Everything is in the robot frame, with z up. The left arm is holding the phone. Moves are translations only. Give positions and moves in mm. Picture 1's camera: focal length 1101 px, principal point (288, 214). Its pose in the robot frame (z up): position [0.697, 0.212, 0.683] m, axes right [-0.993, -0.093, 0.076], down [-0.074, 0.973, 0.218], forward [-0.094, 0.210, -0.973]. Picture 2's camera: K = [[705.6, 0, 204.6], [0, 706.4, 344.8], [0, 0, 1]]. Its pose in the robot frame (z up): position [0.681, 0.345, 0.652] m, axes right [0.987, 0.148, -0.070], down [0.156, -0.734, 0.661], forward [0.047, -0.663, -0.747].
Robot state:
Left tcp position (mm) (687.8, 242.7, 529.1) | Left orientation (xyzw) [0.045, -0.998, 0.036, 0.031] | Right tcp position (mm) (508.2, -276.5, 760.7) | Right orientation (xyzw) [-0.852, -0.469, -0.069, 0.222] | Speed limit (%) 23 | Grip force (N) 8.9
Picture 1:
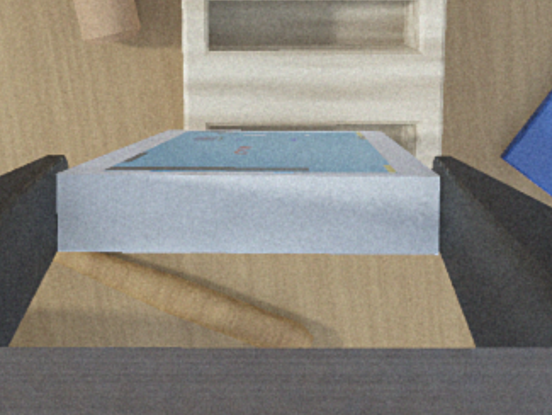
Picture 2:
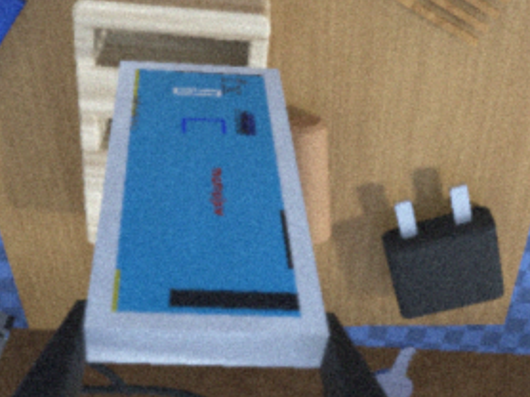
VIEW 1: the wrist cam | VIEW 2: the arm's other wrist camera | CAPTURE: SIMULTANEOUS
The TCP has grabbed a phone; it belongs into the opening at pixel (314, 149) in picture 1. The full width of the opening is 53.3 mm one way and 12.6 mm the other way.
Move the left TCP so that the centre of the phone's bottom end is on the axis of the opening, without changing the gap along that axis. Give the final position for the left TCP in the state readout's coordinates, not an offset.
(676.5, 243.6, 529.1)
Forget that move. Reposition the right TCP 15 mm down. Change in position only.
(0.0, 0.0, -15.0)
